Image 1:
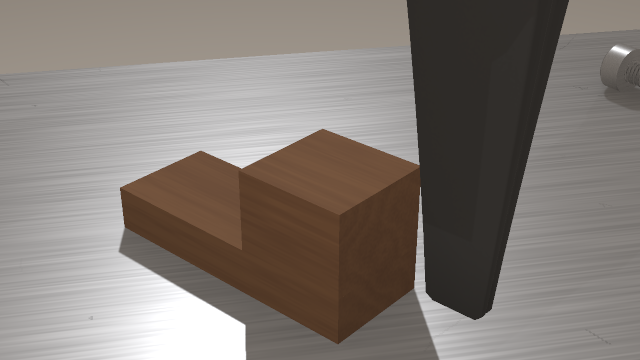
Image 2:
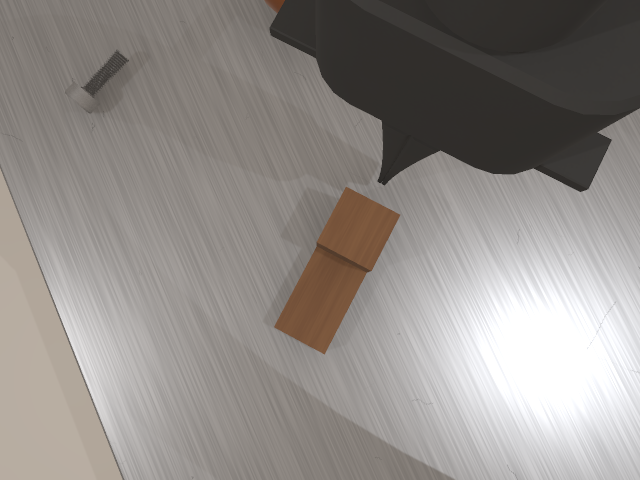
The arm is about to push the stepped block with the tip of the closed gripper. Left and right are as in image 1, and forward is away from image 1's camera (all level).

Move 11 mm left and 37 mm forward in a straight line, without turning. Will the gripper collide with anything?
Yes
